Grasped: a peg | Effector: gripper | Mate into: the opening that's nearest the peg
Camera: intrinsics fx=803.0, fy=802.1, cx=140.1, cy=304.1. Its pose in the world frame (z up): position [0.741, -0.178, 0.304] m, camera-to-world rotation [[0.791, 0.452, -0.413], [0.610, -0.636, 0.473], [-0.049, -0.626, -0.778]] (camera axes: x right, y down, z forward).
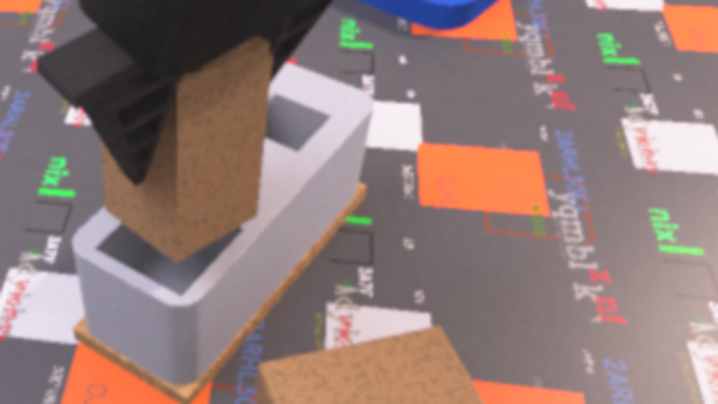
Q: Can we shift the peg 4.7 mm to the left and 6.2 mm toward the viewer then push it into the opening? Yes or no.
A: No. Swing the peg's tail end 7° toward the viewer, pivoting on its tip. Twist it 12° anticlockwise, as seen from its tail end. Then make that move, and slide it straight in.

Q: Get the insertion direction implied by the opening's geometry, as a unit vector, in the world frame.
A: [0.00, 0.00, -1.00]

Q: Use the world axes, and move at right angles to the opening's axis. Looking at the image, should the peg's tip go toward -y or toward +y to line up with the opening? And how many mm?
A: 7.8 mm -y

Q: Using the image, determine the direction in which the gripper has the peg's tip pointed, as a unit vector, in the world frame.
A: [0.06, -0.11, -0.99]

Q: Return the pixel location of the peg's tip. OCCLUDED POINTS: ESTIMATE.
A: (180, 215)

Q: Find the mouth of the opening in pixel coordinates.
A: (169, 238)

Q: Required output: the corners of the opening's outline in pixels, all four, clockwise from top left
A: (93, 248), (158, 187), (244, 229), (181, 296)

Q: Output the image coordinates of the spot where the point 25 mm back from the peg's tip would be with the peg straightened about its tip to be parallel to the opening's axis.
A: (180, 166)

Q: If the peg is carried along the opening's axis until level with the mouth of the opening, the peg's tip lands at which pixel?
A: (181, 227)

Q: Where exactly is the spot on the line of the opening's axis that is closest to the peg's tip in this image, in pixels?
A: (169, 226)
